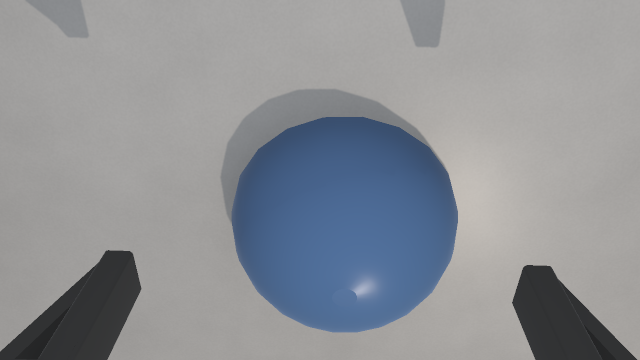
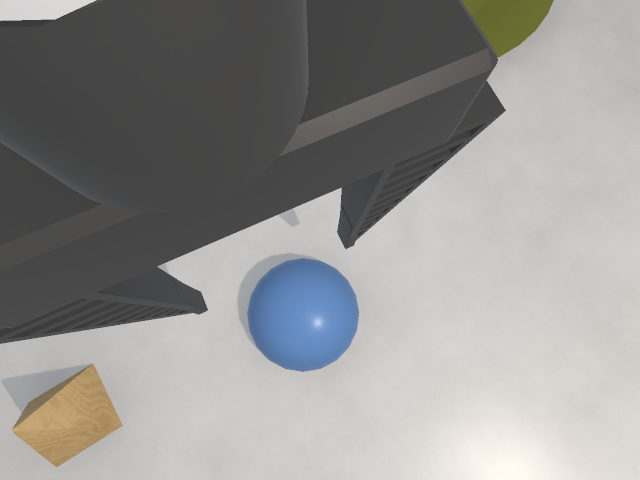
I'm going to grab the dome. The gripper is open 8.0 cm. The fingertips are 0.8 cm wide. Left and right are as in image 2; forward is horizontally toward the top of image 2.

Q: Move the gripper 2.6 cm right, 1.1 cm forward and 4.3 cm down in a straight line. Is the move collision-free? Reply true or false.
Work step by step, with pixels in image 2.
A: Path of the gripper's tip: (274, 270) to (321, 265)
Height above the table: 5.3 cm to 1.0 cm
After 4.0 cm, a finger hits the dome at (255, 300).
Answer: false
